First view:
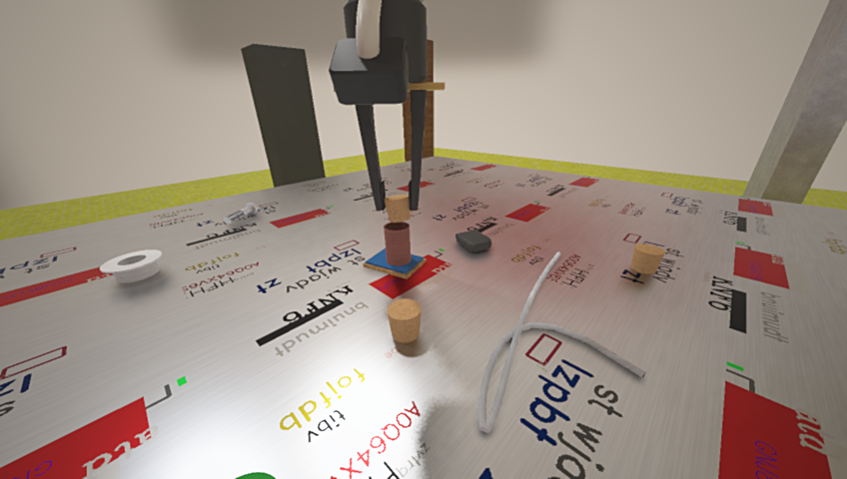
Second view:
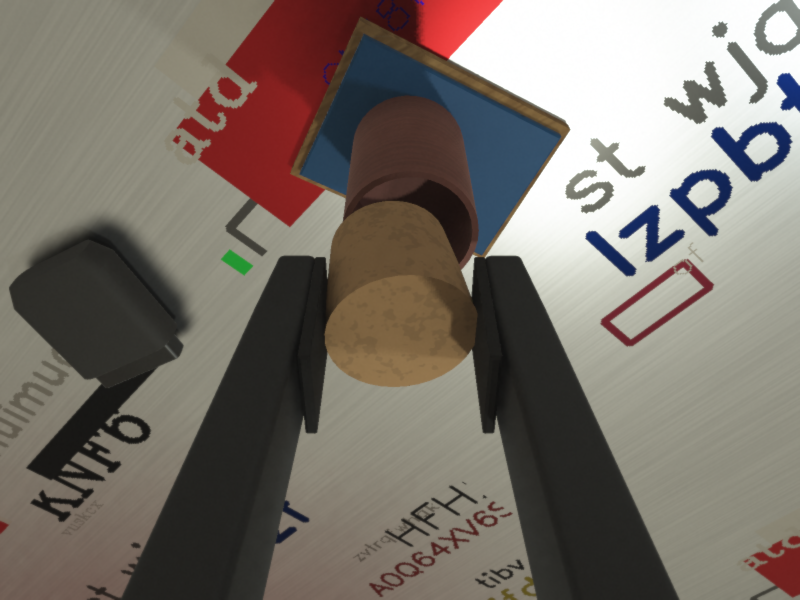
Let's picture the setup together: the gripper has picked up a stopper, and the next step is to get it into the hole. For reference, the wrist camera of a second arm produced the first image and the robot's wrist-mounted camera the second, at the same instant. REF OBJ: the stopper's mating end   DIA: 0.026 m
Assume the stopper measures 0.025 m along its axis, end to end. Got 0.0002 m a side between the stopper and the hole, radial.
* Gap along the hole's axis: 8 mm
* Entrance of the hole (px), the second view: (410, 233)
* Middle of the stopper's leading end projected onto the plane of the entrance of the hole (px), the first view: (400, 226)
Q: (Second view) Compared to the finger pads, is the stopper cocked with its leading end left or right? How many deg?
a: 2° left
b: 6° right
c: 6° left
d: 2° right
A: c
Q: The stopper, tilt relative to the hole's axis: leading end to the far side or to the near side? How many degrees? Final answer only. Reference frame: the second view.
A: 6° to the near side
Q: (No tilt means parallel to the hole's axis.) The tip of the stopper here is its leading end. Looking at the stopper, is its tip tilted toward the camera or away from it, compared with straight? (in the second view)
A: toward
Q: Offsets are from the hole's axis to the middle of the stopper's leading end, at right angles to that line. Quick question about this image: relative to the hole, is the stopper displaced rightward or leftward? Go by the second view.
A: It's displaced leftward.
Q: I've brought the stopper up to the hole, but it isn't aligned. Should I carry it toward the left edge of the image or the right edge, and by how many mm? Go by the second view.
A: The right edge, 4 mm
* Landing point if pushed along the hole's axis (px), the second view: (389, 229)
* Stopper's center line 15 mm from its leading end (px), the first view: (397, 206)
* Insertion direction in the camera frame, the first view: [0.02, 0.91, 0.42]
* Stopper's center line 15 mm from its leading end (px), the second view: (396, 298)
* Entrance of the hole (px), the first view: (396, 225)
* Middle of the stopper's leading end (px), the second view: (388, 249)
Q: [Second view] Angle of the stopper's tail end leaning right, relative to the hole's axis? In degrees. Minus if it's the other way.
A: 6
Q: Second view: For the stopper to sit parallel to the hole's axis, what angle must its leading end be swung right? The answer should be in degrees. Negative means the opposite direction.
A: 6
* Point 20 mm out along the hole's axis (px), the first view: (395, 209)
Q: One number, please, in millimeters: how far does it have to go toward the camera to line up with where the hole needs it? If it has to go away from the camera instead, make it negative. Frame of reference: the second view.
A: -1 mm
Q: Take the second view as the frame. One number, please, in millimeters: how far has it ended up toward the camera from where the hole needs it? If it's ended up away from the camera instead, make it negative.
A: +1 mm
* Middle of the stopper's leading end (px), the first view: (400, 219)
